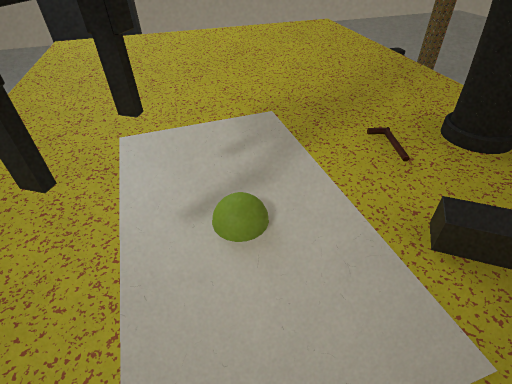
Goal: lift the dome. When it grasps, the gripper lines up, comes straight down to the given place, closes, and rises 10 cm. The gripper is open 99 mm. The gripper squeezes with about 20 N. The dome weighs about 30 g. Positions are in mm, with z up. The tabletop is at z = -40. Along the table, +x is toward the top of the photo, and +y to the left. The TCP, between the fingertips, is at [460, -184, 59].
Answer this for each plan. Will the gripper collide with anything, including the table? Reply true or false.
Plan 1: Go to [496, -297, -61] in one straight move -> true
